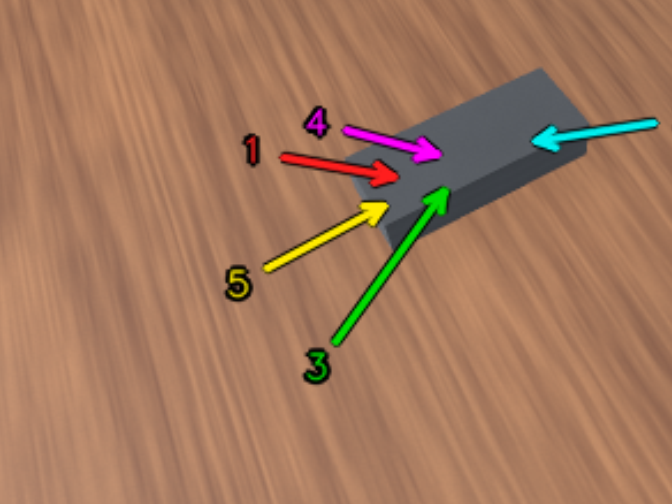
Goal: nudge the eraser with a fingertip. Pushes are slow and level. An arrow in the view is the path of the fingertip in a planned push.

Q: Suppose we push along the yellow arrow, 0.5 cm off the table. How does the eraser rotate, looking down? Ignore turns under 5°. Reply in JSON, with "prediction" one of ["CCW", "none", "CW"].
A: {"prediction": "none"}
